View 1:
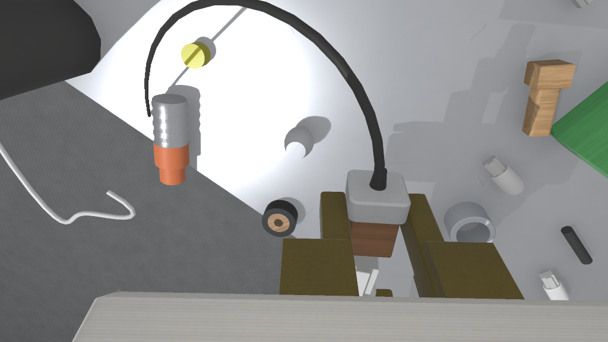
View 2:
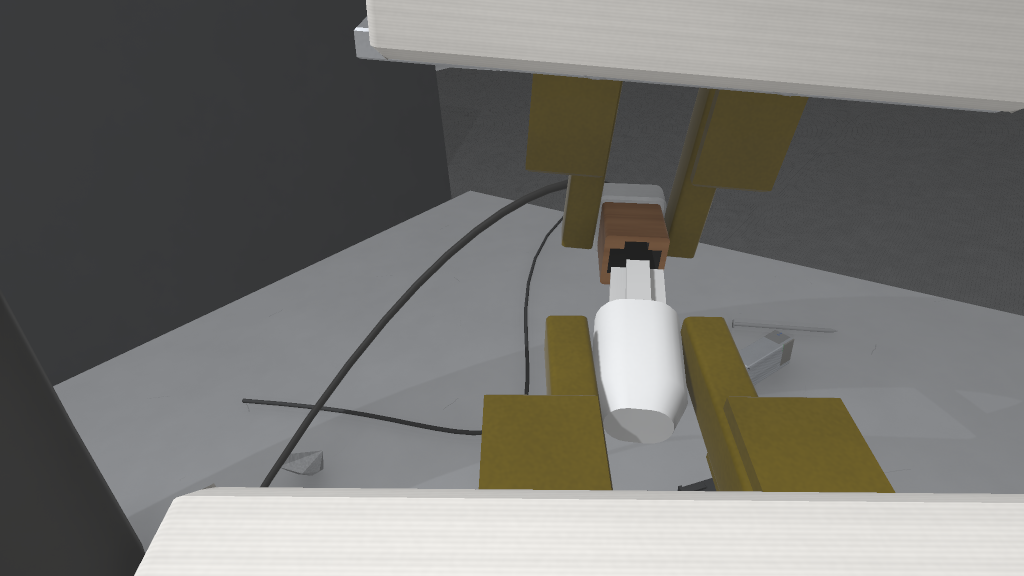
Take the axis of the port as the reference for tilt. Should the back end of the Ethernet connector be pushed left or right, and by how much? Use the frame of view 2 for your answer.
Right, 4.8°
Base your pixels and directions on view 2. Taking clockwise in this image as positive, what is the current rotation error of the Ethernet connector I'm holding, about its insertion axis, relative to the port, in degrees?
-3.2°
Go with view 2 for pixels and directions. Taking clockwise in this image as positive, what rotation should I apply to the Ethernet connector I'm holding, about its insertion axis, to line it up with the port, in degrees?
+3.2°
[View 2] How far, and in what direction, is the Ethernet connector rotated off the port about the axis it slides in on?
3.2 degrees counterclockwise
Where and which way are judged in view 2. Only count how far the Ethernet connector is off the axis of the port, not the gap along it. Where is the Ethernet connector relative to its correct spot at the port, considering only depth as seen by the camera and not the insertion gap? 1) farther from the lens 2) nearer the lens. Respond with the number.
2
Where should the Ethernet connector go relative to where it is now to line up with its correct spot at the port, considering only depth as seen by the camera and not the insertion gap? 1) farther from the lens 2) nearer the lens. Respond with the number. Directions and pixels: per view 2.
1
